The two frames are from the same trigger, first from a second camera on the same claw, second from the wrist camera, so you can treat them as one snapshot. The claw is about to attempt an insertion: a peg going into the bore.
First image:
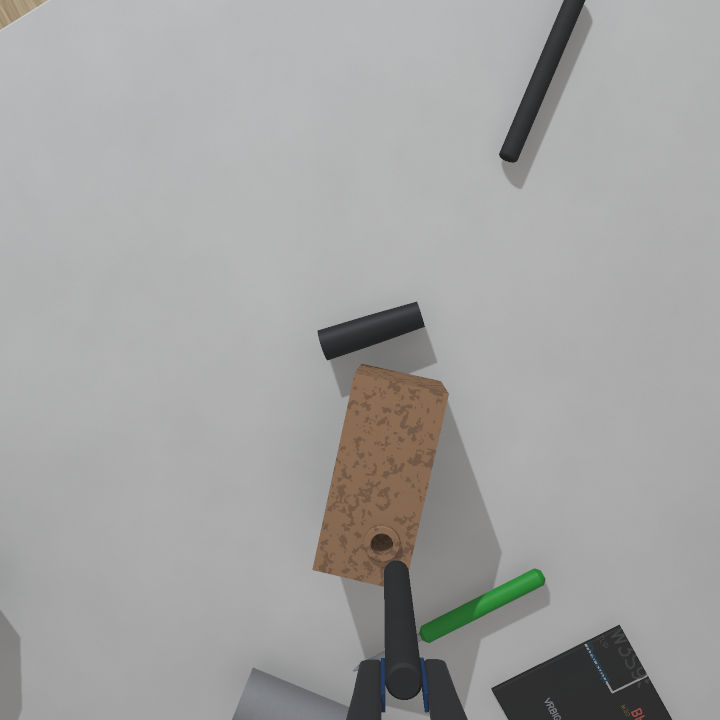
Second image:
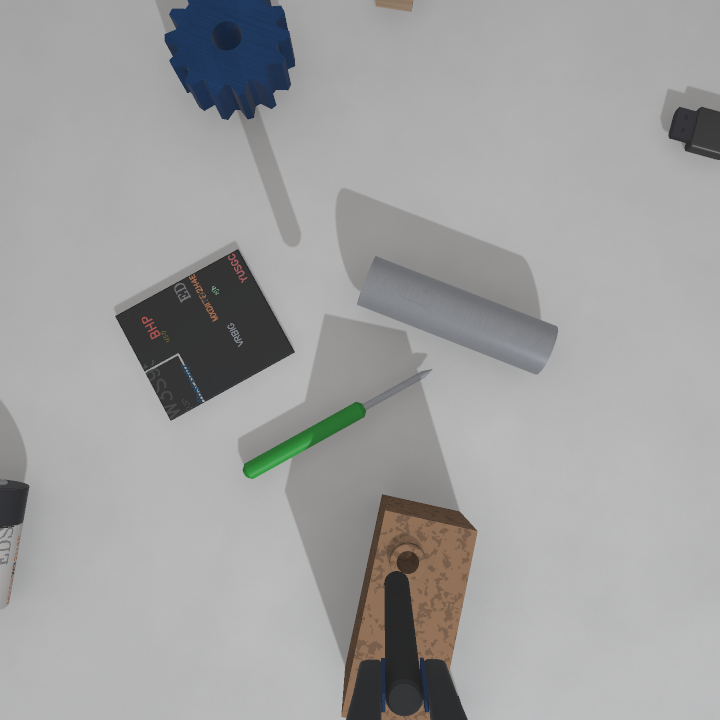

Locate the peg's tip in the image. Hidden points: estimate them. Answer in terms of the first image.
(396, 572)
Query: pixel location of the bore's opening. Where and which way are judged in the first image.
(381, 544)
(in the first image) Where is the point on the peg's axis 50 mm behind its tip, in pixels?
(401, 640)
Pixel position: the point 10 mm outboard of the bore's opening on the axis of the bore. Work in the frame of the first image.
(381, 554)
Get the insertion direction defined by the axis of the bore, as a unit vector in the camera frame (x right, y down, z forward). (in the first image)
[0.06, -0.07, 1.00]
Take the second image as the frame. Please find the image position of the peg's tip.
(396, 582)
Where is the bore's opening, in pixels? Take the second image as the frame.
(407, 562)
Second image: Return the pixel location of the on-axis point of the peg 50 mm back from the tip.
(401, 654)
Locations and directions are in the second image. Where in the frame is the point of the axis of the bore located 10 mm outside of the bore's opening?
(409, 569)
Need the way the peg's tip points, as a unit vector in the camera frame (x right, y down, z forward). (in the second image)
[0.03, 0.00, 1.00]
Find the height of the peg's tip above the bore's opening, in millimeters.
25 mm
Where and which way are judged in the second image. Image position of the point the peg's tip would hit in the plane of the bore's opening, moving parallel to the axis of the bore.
(393, 563)
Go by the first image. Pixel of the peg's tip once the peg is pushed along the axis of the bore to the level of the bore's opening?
(396, 543)
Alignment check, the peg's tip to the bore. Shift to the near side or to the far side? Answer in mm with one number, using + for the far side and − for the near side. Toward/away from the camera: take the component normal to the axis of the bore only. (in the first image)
+1
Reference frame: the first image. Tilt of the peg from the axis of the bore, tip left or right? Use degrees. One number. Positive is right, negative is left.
-1
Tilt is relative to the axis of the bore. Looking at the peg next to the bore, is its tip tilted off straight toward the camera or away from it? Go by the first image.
Its tip is tilted off away from the camera.
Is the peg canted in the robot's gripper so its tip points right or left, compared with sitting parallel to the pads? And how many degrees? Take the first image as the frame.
0°
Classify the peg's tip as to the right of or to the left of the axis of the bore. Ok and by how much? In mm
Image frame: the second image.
left, 5 mm
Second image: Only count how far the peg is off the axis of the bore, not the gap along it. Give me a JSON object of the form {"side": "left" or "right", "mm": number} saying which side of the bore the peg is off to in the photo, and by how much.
{"side": "left", "mm": 5}
